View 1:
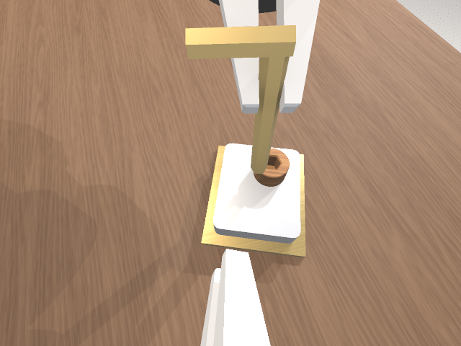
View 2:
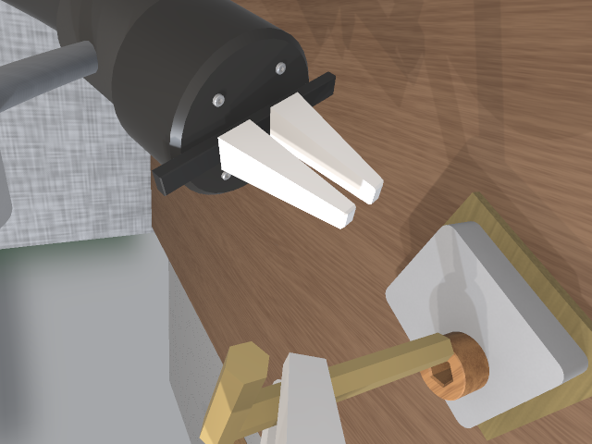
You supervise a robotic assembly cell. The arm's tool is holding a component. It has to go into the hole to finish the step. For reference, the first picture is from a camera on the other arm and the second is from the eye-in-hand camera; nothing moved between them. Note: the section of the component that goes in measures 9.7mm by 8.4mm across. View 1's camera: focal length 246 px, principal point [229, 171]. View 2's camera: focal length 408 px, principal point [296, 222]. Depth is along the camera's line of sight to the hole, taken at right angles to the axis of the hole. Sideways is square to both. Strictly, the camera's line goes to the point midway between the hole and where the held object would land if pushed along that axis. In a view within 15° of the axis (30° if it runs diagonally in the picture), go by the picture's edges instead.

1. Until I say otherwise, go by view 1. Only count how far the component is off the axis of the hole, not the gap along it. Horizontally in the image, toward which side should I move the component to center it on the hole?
The right.

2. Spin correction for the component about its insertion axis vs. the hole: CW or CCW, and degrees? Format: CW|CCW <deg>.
CW 7

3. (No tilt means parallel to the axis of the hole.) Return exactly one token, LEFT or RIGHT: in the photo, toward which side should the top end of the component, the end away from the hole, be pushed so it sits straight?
RIGHT

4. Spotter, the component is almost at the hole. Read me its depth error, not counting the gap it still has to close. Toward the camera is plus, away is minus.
+6 mm

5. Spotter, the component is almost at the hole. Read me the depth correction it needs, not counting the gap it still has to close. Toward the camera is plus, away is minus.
-6 mm
